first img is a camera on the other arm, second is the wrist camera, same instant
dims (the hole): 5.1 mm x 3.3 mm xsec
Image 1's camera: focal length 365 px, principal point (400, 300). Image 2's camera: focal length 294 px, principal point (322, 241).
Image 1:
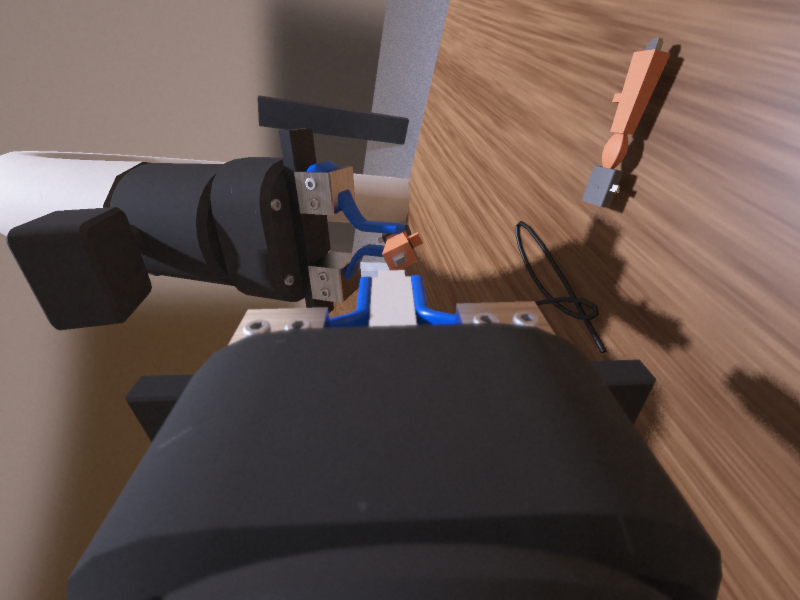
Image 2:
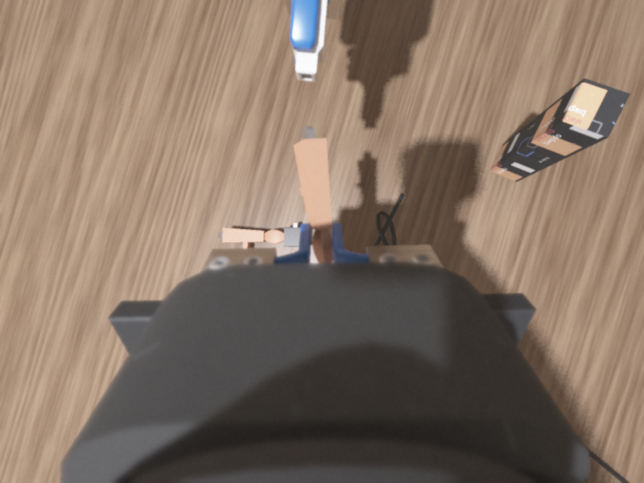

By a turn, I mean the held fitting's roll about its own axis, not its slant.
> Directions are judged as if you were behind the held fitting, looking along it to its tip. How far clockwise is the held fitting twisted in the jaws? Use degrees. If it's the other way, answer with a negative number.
24.0
